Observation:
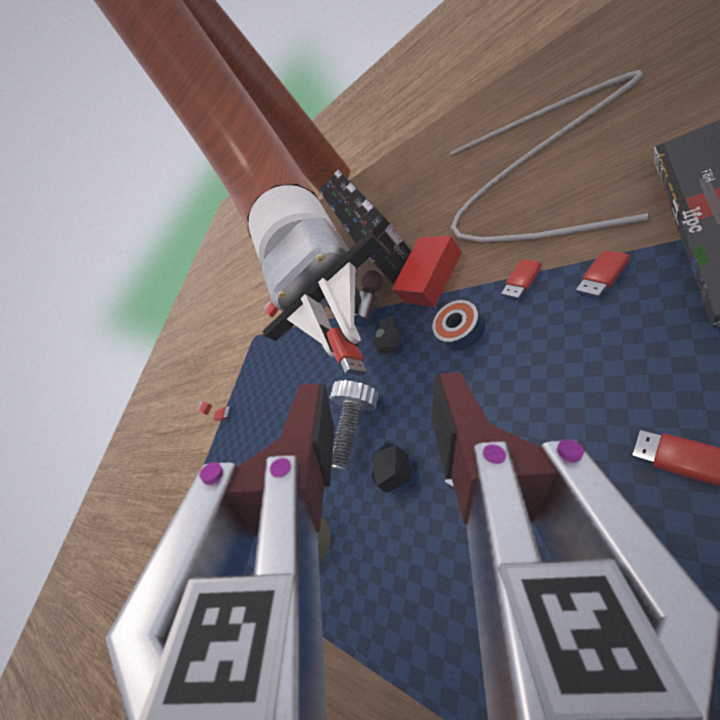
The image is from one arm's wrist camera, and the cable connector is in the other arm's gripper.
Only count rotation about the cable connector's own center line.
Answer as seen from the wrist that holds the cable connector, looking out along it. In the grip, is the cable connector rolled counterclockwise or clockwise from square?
Clockwise
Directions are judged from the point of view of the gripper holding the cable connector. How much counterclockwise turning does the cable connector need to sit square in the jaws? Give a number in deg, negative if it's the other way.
+14
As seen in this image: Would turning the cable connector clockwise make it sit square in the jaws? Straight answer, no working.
Yes
